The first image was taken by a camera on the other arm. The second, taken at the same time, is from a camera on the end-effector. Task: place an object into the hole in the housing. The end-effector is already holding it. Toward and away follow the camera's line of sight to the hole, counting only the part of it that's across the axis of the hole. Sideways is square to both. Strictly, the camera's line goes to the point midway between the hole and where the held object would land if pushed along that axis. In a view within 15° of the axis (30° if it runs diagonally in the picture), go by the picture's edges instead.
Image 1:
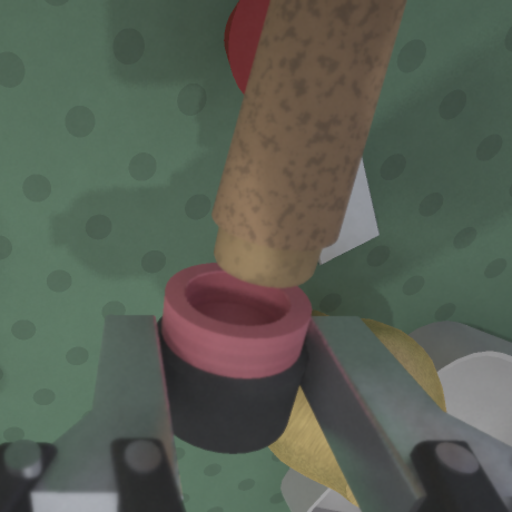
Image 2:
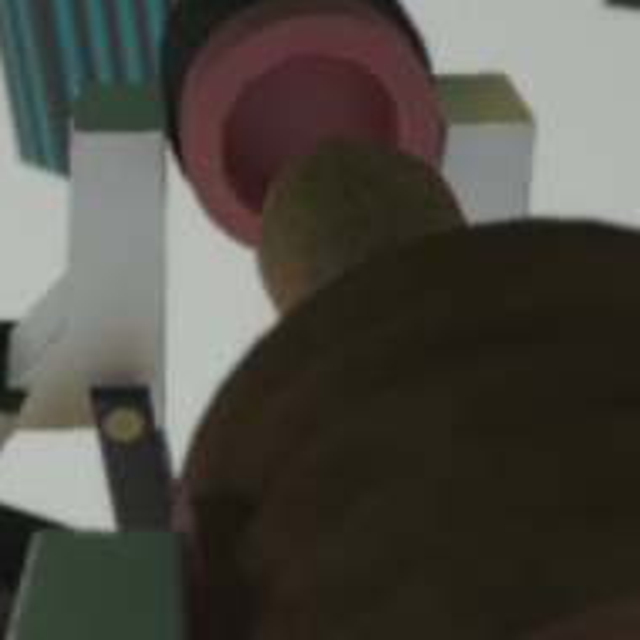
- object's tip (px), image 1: (261, 263)
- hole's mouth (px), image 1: (236, 295)
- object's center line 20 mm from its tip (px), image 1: (295, 142)
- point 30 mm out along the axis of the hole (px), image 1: (267, 126)
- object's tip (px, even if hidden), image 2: (342, 210)
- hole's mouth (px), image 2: (311, 143)
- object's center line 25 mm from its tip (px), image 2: (404, 338)
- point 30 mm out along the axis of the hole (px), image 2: (359, 277)
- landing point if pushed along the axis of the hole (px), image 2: (329, 176)
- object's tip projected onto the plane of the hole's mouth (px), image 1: (252, 306)
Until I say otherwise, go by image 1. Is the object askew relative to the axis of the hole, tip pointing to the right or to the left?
left
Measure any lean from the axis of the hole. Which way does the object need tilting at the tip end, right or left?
Right
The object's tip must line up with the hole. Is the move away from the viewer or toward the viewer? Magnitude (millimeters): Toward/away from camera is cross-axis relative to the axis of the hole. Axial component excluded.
away, 2.6 mm
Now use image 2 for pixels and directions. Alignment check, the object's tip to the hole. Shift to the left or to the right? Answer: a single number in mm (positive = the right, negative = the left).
-0.6
